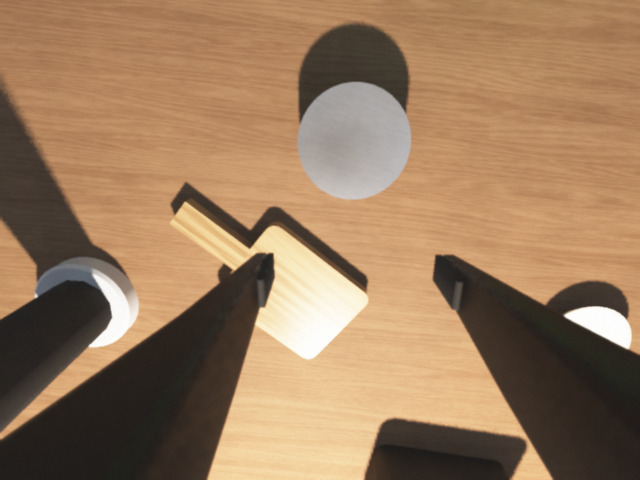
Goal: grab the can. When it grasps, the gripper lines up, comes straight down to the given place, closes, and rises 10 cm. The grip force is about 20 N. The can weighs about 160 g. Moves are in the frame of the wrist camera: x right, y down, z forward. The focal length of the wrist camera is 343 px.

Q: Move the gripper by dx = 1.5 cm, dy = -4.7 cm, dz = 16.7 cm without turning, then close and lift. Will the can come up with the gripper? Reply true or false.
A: false
